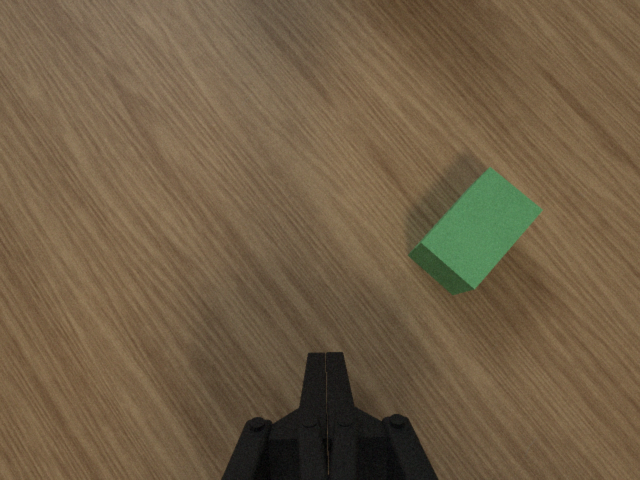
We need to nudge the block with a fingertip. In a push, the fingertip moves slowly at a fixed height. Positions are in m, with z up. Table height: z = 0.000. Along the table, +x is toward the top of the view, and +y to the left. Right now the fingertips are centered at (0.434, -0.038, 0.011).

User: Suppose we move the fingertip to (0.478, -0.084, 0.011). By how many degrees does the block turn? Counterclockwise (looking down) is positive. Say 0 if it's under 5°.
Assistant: 0

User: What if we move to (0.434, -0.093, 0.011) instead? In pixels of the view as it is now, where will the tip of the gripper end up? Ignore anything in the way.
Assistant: (467, 375)

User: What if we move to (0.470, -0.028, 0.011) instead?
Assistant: (299, 285)

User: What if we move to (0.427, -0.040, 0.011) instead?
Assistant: (329, 395)
